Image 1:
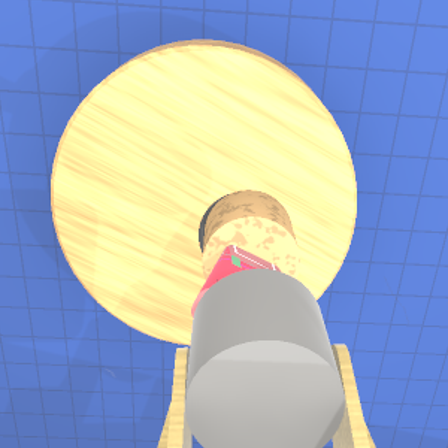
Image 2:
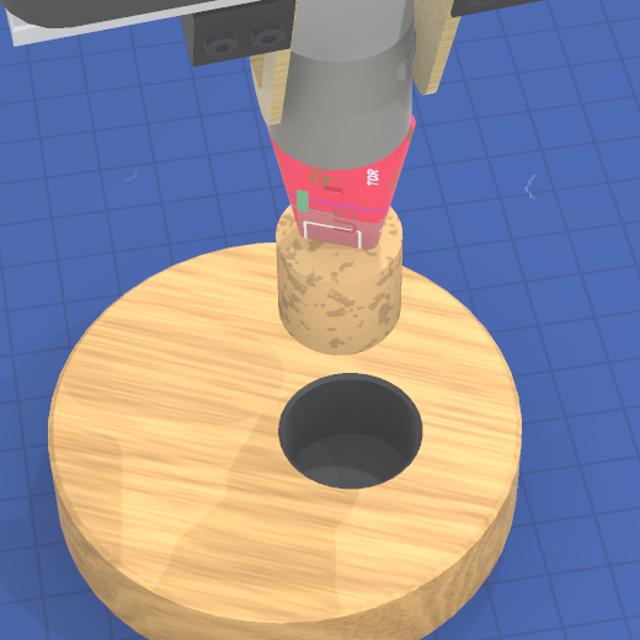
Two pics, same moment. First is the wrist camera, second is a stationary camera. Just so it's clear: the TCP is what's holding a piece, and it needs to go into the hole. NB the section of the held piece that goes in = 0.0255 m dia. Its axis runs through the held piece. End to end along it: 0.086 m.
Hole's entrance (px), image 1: [243, 236]
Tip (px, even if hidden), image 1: [248, 231]
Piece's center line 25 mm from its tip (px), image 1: [251, 266]
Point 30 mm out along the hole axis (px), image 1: [246, 272]
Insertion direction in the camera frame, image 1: [-0.02, -0.54, 0.84]
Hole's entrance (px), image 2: [350, 430]
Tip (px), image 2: [339, 309]
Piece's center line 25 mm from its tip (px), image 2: [339, 230]
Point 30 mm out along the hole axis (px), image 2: [350, 342]
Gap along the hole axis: 26.9 mm
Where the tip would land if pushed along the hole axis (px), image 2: [340, 388]
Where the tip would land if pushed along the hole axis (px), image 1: [245, 203]
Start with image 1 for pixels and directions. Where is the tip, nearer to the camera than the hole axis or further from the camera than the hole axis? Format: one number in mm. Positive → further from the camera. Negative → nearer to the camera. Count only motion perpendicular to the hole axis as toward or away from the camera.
-11.4
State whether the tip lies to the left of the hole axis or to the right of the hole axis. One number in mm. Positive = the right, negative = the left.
1.5
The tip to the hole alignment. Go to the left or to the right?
Left
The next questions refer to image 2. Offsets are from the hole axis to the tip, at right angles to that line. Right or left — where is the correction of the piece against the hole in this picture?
Right
